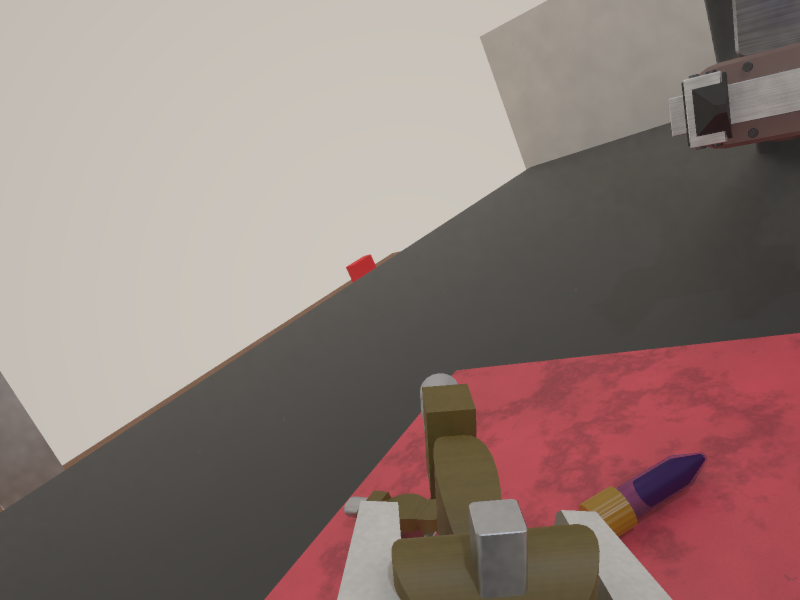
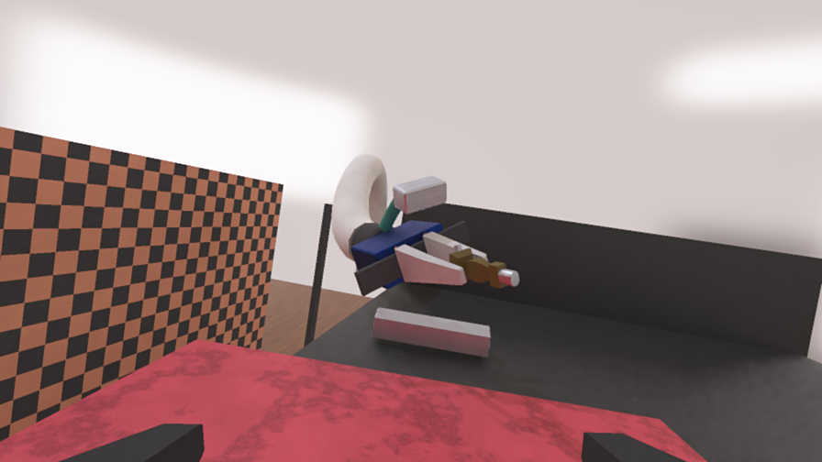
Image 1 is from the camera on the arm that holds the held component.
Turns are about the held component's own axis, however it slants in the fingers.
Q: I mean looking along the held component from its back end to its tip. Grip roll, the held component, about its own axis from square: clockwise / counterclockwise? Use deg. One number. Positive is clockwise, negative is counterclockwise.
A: -9
